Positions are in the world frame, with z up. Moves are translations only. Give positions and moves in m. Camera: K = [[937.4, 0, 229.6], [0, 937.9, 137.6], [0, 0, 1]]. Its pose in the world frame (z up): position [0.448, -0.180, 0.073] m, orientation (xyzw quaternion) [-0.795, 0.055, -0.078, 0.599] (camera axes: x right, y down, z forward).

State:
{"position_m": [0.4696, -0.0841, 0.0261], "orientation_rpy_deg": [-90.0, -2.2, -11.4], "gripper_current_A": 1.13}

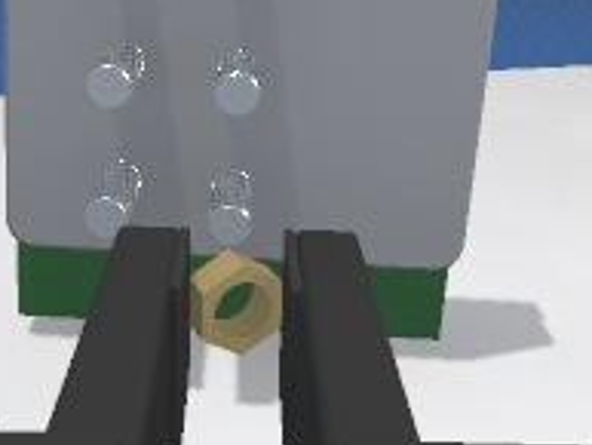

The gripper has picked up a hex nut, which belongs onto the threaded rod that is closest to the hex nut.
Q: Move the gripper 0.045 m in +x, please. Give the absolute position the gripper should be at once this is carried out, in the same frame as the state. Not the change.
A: [0.5146, -0.0841, 0.0261]
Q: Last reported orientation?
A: [-90.0, -2.2, -11.4]
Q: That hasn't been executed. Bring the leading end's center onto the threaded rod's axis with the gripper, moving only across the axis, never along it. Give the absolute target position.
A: [0.4696, -0.0841, 0.0272]
